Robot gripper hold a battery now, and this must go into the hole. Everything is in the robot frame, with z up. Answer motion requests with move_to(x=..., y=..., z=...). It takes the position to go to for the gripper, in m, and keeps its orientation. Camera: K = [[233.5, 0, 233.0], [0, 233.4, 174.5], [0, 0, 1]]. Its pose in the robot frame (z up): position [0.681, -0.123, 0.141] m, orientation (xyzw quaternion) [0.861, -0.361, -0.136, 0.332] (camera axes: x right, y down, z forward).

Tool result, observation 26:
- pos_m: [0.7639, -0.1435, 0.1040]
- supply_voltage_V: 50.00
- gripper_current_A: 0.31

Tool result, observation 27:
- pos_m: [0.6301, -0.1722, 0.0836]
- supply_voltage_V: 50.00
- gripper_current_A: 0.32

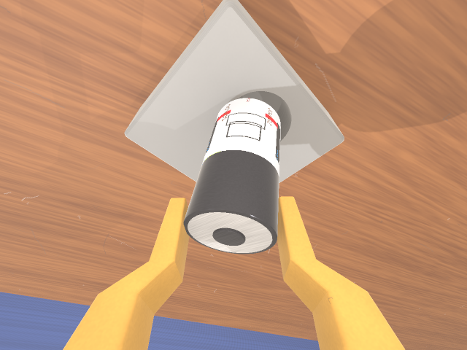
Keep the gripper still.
move_to(x=0.6301, y=-0.1722, z=0.0836)
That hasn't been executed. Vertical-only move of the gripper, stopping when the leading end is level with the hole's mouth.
move_to(x=0.6301, y=-0.1722, z=0.0790)
